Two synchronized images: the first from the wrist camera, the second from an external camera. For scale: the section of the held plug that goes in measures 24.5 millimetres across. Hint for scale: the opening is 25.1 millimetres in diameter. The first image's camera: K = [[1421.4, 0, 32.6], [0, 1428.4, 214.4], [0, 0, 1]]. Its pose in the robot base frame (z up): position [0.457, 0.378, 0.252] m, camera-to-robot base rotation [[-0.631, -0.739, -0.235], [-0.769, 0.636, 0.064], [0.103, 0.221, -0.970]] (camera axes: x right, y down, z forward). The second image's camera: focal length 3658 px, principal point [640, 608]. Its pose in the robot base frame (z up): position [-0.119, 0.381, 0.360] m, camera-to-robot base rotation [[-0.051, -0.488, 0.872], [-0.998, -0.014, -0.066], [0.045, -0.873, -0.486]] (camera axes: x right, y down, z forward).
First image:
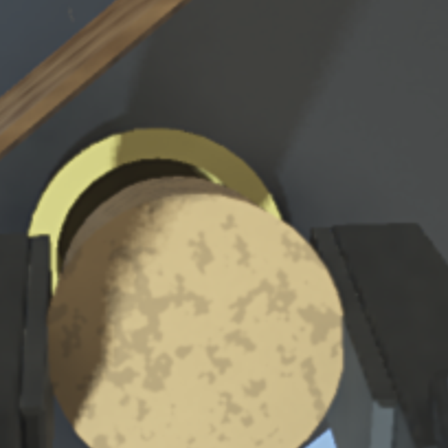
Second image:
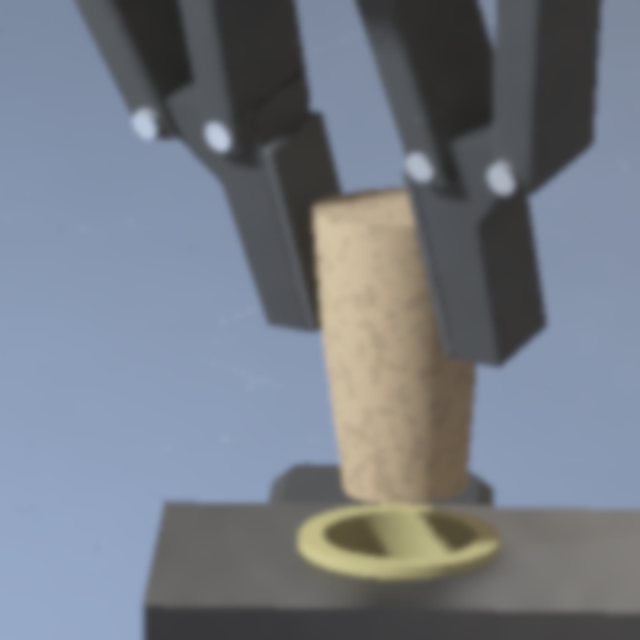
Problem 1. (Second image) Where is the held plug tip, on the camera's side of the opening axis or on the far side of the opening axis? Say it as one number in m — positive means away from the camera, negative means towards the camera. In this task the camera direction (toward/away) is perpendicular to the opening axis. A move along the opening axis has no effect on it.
0.0003
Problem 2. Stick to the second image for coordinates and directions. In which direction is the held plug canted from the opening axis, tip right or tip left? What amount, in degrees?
right, 2 deg
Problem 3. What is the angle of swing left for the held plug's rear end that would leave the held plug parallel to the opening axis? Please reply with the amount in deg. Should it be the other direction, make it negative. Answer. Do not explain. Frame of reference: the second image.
-2
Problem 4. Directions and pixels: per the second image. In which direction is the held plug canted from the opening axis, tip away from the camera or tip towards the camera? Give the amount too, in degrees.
0 deg
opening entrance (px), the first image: [156, 259]
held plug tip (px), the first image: [165, 261]
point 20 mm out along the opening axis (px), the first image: [170, 281]
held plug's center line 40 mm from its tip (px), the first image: [189, 329]
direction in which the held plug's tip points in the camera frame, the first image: [0.04, -0.12, 0.99]
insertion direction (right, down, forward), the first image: [0.01, -0.09, 1.00]
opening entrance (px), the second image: [400, 534]
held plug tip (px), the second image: [406, 485]
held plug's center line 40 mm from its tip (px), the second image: [398, 242]
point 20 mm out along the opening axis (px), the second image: [401, 415]
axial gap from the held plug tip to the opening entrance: 0.0082 m
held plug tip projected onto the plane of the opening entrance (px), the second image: [405, 534]
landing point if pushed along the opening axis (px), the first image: [160, 253]
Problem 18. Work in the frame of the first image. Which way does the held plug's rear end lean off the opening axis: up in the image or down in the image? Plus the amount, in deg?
down, 2 deg
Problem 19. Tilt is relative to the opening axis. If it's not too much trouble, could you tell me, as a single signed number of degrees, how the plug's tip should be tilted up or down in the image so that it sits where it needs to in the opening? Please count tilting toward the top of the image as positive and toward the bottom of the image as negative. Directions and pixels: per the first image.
-2°
